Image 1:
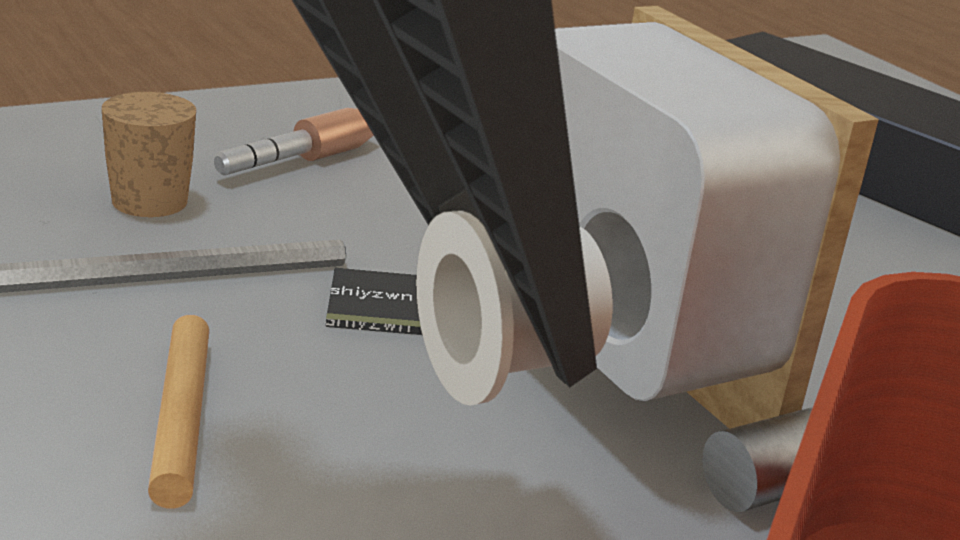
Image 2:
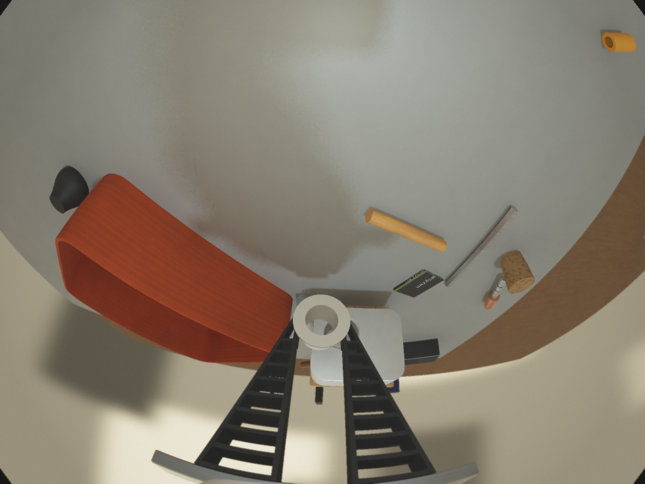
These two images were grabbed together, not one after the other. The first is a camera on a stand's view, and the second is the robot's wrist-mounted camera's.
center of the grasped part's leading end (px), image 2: (319, 332)
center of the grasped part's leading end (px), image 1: (575, 292)
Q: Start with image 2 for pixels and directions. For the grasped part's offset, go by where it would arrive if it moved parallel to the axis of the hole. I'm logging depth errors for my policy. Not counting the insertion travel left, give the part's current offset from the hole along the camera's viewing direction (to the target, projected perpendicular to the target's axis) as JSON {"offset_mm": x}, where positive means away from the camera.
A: {"offset_mm": -9.5}
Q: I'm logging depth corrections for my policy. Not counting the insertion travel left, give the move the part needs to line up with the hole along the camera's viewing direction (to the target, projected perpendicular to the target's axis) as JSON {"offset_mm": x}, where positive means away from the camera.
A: {"offset_mm": 9.5}
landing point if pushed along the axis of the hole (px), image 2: (318, 341)
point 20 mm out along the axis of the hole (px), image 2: (344, 321)
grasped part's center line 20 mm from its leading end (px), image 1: (468, 307)
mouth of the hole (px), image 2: (341, 331)
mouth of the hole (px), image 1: (609, 276)
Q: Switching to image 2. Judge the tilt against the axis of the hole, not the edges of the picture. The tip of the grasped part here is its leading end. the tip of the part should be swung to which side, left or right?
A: right
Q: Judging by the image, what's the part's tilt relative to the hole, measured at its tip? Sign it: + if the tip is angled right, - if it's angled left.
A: -3°
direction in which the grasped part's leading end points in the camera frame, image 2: [-0.08, 0.64, 0.77]
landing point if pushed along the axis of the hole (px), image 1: (665, 275)
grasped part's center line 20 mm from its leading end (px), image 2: (321, 321)
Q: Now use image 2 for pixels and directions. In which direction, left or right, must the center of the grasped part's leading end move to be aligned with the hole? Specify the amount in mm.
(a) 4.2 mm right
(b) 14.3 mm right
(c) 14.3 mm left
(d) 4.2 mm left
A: b
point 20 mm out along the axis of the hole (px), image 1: (517, 292)
